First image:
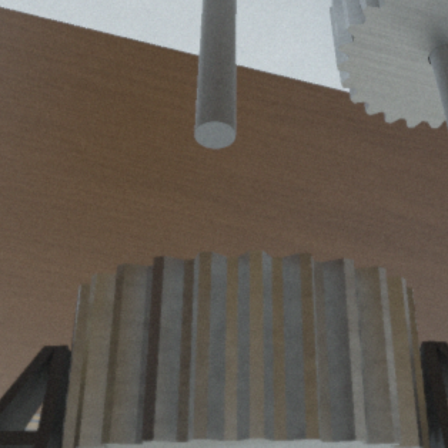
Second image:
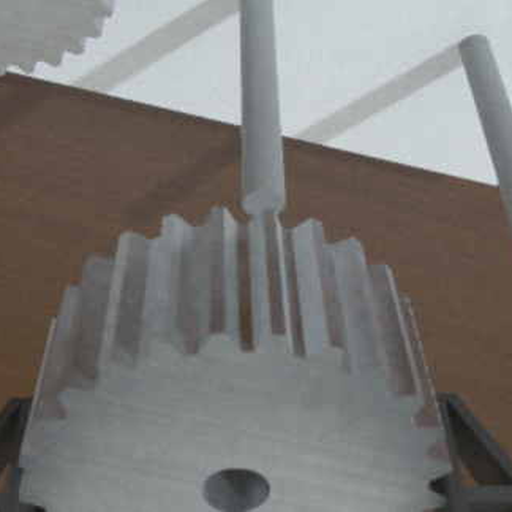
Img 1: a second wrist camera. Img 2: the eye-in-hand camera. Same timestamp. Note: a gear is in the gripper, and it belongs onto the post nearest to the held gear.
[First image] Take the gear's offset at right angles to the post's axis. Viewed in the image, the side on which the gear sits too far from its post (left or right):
Right

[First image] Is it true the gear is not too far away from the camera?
No

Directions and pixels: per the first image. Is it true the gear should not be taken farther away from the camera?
Yes

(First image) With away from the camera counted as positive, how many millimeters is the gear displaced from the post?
4.3 mm

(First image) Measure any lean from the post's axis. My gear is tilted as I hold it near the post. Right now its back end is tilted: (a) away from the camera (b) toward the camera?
a

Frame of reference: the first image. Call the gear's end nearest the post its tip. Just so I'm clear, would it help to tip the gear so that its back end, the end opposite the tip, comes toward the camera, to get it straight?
Yes

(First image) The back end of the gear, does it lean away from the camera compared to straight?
Yes
